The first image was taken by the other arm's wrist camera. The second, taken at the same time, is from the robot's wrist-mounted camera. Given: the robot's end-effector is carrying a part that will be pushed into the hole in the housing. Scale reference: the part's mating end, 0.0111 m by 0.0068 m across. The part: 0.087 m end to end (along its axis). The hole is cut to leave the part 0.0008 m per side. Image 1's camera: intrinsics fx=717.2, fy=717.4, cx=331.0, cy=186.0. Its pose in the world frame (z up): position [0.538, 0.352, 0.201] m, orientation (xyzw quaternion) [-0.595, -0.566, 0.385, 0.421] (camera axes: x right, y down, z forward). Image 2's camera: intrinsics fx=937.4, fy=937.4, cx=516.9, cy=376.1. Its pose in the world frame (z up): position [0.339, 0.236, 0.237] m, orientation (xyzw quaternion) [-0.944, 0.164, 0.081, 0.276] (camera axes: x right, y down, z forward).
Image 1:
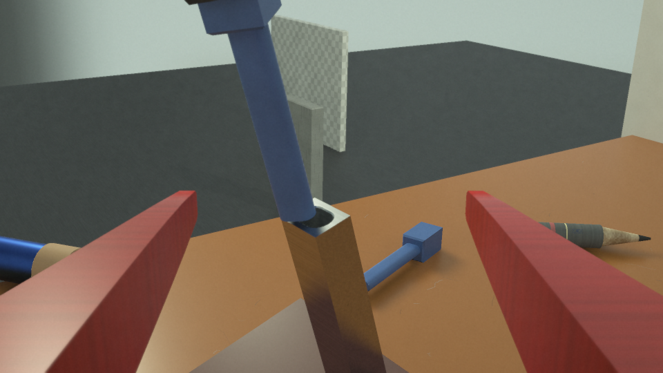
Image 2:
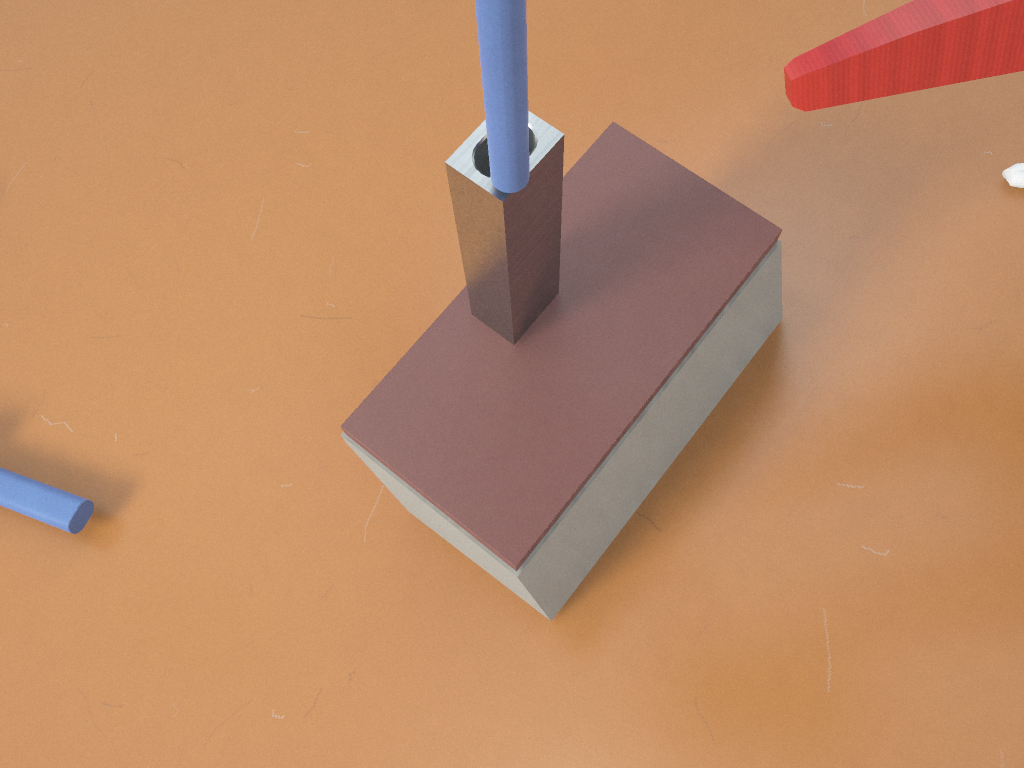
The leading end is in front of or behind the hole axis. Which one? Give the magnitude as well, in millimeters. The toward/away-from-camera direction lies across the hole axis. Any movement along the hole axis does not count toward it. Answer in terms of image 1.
behind, 0.9 mm
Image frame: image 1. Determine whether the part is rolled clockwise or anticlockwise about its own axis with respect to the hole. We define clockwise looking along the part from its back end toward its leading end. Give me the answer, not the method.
anticlockwise
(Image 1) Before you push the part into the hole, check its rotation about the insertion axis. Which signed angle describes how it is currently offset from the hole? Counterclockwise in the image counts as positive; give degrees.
+39°
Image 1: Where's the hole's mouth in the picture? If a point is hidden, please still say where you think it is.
(314, 216)
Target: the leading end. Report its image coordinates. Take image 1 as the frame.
(298, 215)
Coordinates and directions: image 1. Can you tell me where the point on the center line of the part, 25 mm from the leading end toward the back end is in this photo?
(278, 142)
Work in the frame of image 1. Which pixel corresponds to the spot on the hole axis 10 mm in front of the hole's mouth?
(307, 188)
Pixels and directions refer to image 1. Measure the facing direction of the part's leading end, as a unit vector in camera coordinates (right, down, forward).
[0.20, 0.84, 0.50]
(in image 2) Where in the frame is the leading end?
(510, 166)
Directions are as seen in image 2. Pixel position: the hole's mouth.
(504, 148)
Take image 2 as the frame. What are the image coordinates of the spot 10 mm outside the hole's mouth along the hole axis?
(502, 113)
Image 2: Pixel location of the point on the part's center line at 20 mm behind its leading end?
(506, 94)
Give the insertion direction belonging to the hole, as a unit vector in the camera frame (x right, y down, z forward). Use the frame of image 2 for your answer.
[0.03, 0.35, 0.94]
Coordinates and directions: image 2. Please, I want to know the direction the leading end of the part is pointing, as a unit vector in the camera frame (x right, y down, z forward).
[0.02, 0.35, 0.94]
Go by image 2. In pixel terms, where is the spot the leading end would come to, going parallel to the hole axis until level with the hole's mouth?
(510, 170)
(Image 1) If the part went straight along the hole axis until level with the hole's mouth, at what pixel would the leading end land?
(299, 219)
